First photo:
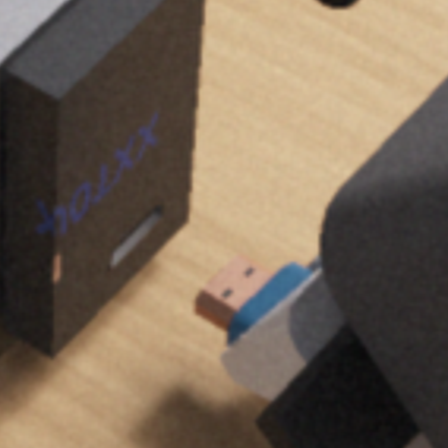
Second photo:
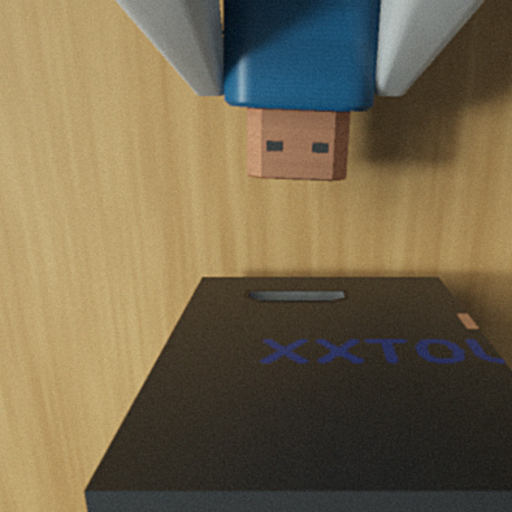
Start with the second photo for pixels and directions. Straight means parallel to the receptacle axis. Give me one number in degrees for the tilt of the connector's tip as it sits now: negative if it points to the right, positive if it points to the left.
+2°
